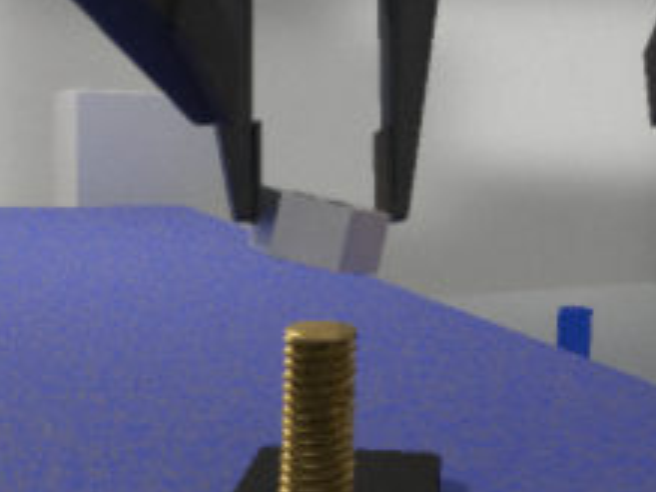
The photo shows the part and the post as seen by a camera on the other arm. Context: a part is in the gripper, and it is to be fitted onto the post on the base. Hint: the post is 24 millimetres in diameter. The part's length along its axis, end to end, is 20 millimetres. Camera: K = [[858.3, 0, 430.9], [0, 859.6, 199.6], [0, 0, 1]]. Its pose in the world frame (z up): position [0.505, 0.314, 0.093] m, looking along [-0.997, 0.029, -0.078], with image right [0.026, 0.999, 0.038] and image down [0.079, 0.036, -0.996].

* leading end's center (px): [311, 259]
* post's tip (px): [321, 328]
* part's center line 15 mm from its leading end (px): [322, 215]
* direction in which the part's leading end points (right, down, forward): [-0.23, 0.97, 0.02]
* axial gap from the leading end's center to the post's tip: 20 mm
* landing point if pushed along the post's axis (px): [310, 318]
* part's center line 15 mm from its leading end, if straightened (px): [313, 214]

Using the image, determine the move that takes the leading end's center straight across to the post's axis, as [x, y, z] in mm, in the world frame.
[13.8, 5.1, 0.0]

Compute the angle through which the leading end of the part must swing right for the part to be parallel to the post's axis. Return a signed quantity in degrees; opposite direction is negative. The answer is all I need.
11.4

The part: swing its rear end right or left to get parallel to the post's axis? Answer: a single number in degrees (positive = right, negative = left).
-11.4

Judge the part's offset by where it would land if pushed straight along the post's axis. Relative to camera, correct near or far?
Near

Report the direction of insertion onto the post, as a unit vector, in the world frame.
[0.00, 0.00, -1.00]

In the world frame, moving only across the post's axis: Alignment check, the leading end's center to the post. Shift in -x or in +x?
+x
